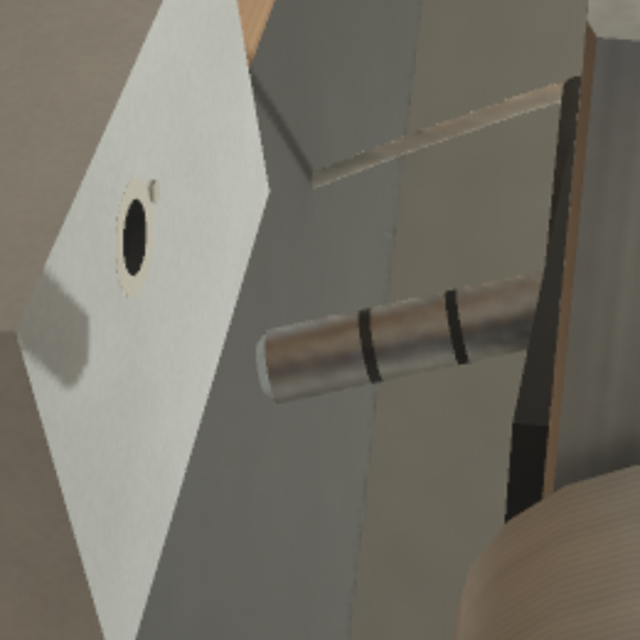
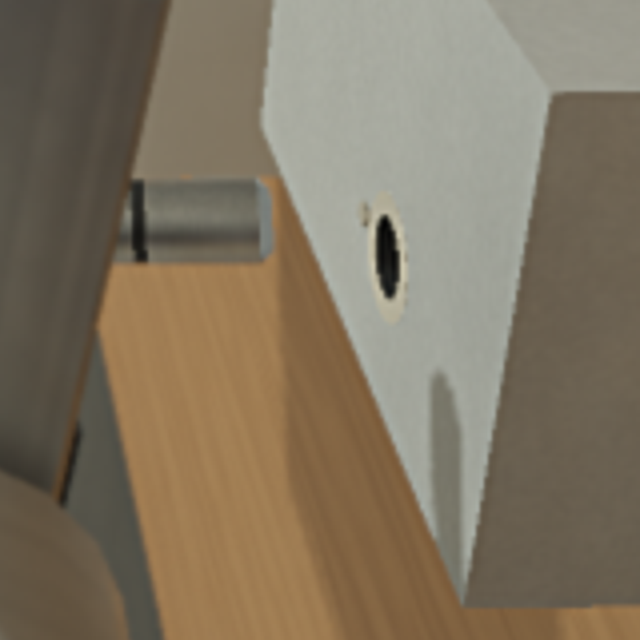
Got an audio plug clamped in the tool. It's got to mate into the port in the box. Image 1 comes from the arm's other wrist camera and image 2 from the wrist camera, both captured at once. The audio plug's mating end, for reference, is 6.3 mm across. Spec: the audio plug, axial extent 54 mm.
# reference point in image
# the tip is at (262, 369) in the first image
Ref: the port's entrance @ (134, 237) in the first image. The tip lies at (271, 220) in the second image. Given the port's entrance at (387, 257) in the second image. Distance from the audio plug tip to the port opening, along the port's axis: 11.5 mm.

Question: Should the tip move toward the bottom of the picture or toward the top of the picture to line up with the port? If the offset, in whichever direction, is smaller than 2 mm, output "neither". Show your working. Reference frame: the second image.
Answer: Tip at (271, 220), port at (387, 257)
Gap along the axis ≈ 11.5 mm
Pushed straight in, it lands at (428, 219)
Its miss has a component of 37.5 px toward the top of the picture
Scale that way ≈ 13.39 px/mm
Offset = 37.5 / 13.39 = 2.8 mm
Answer: down
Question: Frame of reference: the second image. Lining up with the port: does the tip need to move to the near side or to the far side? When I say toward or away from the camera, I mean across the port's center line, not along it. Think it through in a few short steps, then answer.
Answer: The second image: tip at (271, 220), port at (387, 257)
The first image: tip at (262, 369), port at (134, 237)
Let g be the gap along the axis, d the offset away from the second image's camera, and s the offset downward in the second image
s ≈ -2.8 mm
In the second image it looks 7.9 mm out along the axis: 0.96 g + 0.28 d = 7.9
In the first image it looks 11.3 mm across the axis (down is positive): -0.97 d - 0.24 s = 11.3
Solving: g = 11.4 mm, d = -11.0 mm
Answer: far side
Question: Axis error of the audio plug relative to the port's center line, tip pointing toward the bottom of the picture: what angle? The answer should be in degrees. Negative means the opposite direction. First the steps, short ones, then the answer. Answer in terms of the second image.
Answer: Tip at (271, 220)
10 mm back along its center line: (133, 221)
If it were straight, that would be at (135, 221)
The difference has a component of 0.1 px toward the bottom of the picture
At about 13.72 px/mm, that's 0.1 / 13.72 = 0.0 mm
Its rear end leans asin(0.0 / 10) = 0° that way
Answer: 0
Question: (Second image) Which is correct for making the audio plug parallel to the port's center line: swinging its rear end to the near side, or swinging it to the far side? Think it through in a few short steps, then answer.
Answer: If it were straight, the audio plug would be seen about 77° from end-on
It's seen about 89° from end-on
Its rear end leans 89 - 77 = 12° to the far side, so its tip points to the near side
Answer: near side
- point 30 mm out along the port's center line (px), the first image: (479, 234)
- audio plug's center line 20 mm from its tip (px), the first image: (492, 319)
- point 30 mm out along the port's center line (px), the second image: (4, 259)
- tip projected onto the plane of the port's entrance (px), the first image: (129, 370)
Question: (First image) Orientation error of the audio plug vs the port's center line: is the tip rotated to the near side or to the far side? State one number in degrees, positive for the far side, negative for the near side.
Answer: -2
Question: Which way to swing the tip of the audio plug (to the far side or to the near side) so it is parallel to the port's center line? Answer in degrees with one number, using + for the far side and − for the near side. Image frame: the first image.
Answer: 2
